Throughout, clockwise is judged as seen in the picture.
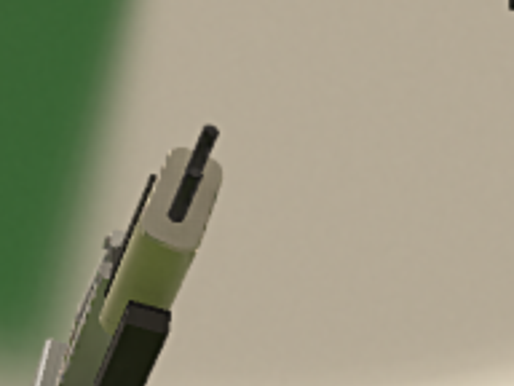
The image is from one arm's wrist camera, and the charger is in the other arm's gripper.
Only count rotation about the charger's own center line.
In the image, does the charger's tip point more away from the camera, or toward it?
toward

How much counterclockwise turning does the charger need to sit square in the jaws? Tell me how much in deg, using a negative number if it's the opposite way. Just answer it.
9

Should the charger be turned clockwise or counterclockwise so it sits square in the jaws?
counterclockwise
